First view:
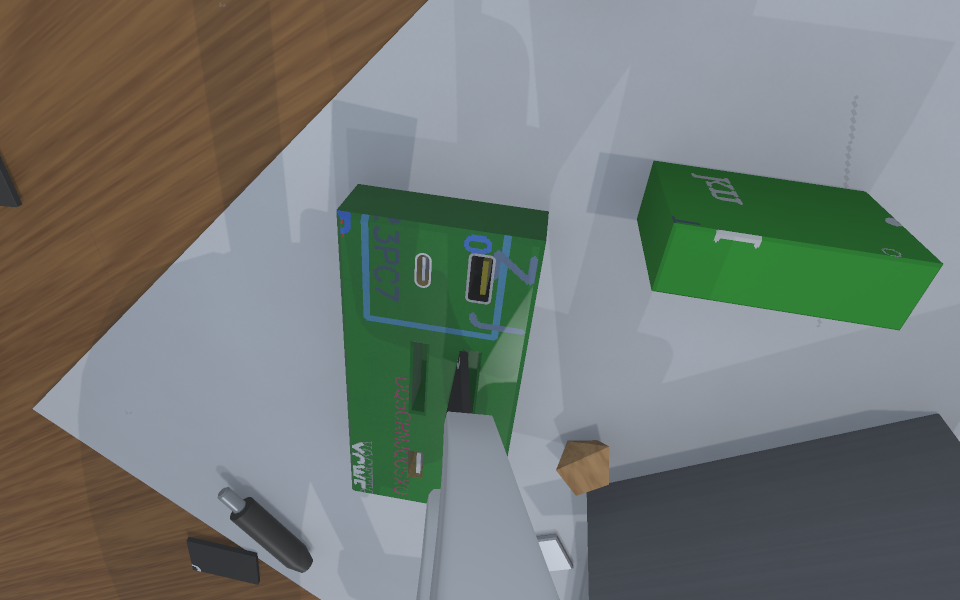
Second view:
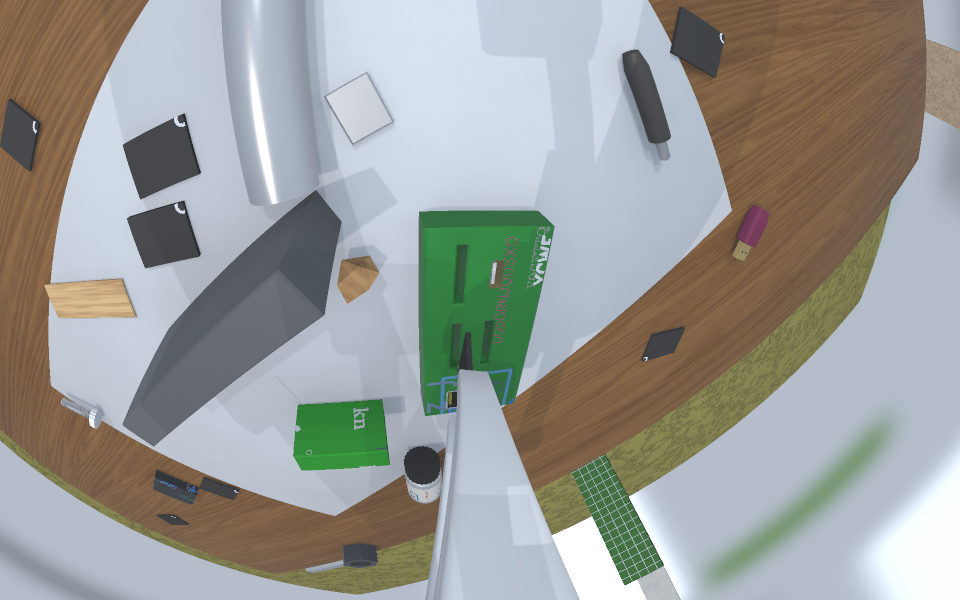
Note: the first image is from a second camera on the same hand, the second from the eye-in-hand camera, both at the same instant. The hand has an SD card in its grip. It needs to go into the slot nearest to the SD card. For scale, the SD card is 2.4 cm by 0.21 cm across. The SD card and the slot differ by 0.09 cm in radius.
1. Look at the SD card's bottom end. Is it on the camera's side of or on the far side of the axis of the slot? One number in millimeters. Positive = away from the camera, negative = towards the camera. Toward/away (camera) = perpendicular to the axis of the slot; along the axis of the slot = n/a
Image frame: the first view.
-1.8

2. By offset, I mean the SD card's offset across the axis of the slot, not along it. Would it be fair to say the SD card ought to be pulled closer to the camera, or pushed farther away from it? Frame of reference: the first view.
pushed

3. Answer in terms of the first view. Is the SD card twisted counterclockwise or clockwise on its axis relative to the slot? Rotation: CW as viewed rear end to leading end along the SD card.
Clockwise

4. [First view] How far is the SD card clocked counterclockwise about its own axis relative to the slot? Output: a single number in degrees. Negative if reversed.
-6

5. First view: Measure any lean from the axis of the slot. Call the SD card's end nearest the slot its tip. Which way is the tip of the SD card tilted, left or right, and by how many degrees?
Left, 11 degrees

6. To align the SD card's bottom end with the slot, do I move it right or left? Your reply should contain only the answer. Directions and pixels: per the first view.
Right
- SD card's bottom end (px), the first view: (456, 384)
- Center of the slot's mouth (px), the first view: (468, 388)
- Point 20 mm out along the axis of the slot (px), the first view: (455, 443)
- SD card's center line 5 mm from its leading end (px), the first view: (456, 397)
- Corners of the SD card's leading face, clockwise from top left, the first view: (459, 350), (467, 351), (452, 415), (445, 414)
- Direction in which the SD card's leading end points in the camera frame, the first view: [-0.06, -0.57, 0.82]
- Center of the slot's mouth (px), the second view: (455, 347)
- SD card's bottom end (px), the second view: (463, 352)
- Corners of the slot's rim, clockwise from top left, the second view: (452, 325), (461, 324), (458, 367), (450, 368)
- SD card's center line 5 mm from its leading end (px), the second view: (463, 360)
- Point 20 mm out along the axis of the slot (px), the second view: (466, 381)
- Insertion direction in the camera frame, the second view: [-0.25, -0.57, 0.78]
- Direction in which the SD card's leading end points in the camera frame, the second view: [-0.06, -0.57, 0.82]
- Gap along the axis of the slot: 1.4 mm
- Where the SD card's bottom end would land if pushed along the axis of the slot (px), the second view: (462, 350)
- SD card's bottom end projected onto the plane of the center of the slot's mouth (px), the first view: (457, 380)
